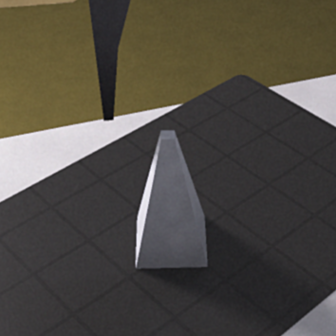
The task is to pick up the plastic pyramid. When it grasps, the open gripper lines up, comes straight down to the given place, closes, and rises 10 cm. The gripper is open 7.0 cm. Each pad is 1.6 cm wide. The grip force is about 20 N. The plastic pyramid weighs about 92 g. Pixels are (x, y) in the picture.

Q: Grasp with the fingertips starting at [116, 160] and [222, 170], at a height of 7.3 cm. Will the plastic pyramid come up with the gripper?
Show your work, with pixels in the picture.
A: Way in: clear.
The fingers overlap it by 2.5 cm from their tips.
Width at the pads: 2.1 cm
Once gripped, the pads press on it about 15° from head-on.
Weight: about 92 g
Center of mass: [170, 213], 0.1 cm horizontally from the middle of where it's gripped
The pads can hold that.
Answer: Yes.
